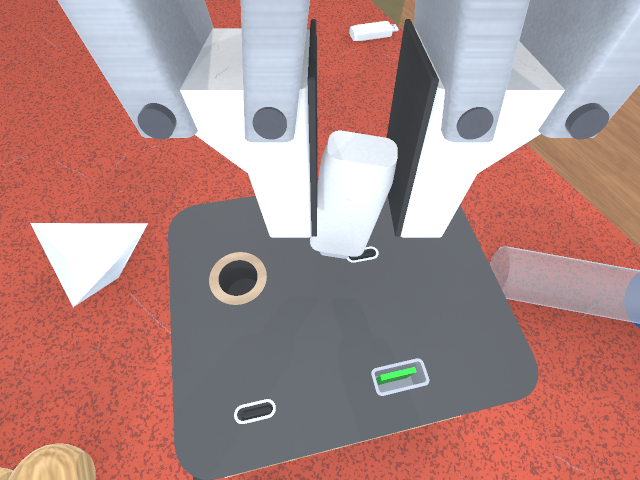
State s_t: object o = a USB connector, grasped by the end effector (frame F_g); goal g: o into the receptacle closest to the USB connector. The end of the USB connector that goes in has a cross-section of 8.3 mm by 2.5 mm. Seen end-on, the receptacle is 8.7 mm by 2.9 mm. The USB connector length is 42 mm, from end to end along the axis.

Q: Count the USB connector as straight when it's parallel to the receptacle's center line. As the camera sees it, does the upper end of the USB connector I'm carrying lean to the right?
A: Yes
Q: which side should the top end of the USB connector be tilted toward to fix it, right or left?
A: left
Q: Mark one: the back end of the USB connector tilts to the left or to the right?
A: right
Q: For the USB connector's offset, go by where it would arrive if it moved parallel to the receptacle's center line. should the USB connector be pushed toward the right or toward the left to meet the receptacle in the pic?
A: toward the right
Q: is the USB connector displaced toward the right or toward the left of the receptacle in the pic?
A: toward the left
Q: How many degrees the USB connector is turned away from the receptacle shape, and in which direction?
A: 20° clockwise
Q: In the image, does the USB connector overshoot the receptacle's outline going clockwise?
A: Yes.
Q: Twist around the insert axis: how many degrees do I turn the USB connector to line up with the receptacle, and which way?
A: 20°, counterclockwise
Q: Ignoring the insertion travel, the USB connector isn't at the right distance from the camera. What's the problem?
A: It's too close to the camera.
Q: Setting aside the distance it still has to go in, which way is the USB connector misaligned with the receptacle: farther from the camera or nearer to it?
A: Nearer
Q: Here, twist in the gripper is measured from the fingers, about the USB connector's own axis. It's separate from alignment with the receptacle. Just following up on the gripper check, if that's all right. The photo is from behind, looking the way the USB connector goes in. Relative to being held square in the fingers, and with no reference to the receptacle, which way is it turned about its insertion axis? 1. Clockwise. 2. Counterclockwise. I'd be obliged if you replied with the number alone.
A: 1
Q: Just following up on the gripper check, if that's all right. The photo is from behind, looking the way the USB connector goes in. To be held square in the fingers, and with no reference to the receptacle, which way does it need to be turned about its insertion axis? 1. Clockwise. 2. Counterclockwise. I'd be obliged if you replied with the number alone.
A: 2
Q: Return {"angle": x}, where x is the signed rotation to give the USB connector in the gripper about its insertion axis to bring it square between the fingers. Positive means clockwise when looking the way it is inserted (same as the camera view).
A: {"angle": -7}
